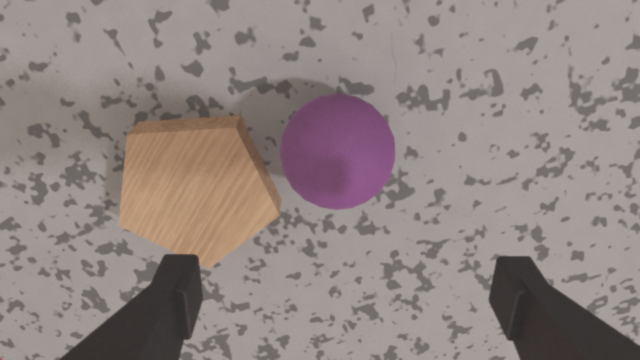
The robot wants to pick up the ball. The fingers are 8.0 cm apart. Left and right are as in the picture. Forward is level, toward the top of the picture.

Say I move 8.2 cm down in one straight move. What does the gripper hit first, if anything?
Nothing

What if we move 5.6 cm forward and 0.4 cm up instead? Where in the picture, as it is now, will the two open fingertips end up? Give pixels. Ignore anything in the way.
(171, 81) and (535, 85)

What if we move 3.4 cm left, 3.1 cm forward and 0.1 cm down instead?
(53, 175) and (374, 177)

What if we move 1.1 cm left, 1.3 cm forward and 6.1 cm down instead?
(202, 149) and (415, 151)

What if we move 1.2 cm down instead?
(209, 253) and (479, 254)

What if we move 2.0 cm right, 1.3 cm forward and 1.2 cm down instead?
(273, 213) and (553, 215)

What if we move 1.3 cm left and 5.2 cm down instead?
(194, 190) and (411, 192)

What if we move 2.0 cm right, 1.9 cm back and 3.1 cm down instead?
(283, 266) and (513, 267)
